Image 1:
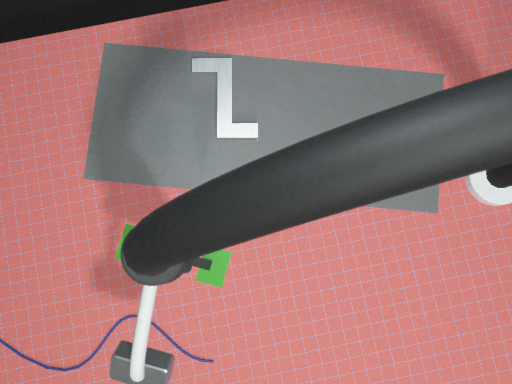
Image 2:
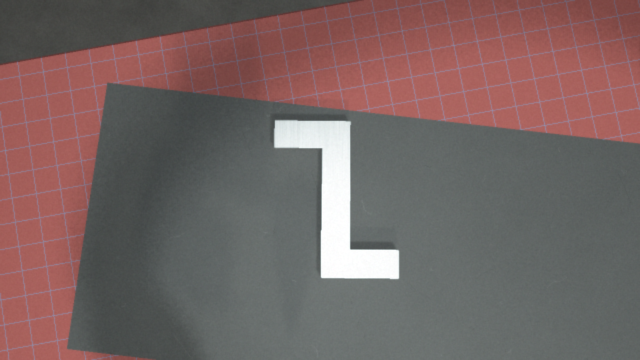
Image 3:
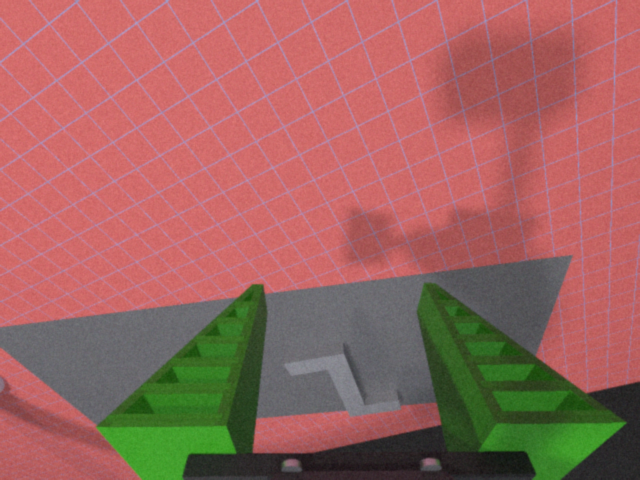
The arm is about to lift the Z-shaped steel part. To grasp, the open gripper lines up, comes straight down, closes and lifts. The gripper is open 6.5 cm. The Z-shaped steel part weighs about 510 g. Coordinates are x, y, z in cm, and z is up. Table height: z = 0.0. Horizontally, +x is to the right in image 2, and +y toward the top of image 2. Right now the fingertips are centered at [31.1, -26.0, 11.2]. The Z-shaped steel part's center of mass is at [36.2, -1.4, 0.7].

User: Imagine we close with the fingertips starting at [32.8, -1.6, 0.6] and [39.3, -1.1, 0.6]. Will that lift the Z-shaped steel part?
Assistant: Yes
